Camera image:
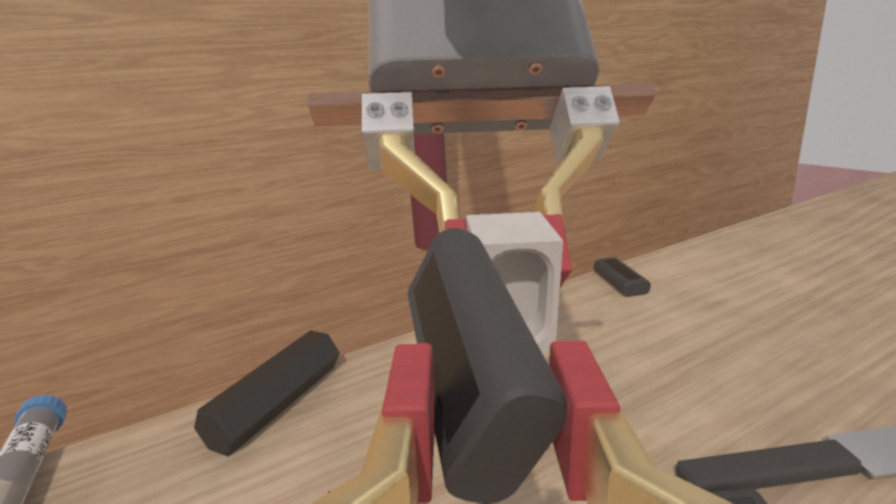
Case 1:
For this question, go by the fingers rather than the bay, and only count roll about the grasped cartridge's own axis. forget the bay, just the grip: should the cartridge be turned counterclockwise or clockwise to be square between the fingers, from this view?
counterclockwise
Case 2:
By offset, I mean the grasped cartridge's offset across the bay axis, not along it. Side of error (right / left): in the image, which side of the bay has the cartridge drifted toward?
Left
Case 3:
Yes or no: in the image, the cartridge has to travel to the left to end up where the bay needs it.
No
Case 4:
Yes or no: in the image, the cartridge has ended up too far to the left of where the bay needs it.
Yes
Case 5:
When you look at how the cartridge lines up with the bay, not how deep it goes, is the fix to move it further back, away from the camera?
Yes
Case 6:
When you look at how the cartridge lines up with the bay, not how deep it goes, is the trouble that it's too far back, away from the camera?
No
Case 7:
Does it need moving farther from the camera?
Yes.
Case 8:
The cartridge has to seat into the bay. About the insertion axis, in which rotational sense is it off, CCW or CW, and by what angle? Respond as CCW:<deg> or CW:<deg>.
CW:27
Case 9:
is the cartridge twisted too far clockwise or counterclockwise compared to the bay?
clockwise
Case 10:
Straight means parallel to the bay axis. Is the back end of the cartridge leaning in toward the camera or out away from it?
away
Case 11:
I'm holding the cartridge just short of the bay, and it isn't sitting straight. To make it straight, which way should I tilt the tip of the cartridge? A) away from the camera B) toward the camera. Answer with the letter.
A
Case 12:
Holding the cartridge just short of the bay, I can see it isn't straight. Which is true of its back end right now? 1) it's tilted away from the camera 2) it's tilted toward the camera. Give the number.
1
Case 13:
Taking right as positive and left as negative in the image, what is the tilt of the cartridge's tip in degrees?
-4°
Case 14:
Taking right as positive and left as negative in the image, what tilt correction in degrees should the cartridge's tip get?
4°
